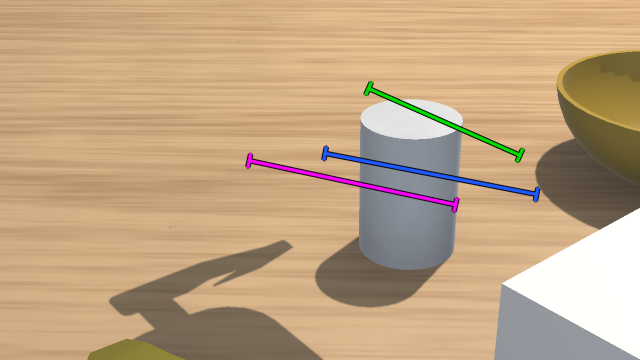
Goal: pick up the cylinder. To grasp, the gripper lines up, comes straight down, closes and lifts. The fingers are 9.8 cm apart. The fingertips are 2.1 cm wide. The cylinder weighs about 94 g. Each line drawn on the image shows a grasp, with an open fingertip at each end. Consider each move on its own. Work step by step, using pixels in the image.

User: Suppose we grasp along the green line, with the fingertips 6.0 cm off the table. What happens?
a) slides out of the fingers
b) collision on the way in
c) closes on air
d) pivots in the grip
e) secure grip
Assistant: Open fingertips: (368, 88) and (519, 155)
Way in: clear.
The fingers overlap it by 0.5 cm from their tips.
Width at the pads: 4.2 cm
Once gripped, the pads press on it about 15° from head-on.
Weight: about 94 g
Center of mass: (408, 183), 1.4 cm horizontally from the middle of where it's gripped
The pads can hold that.
Answer: e

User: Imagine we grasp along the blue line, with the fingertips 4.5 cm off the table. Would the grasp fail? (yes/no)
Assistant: Open fingertips: (325, 153) and (536, 194)
Way in: clear.
The fingers overlap it by 2.0 cm from their tips.
Width at the pads: 4.4 cm
Once gripped, the pads press on it head-on.
Weight: about 94 g
Center of mass: (408, 183), 1.0 cm horizontally from the middle of where it's gripped
The pads can hold that.
Answer: no
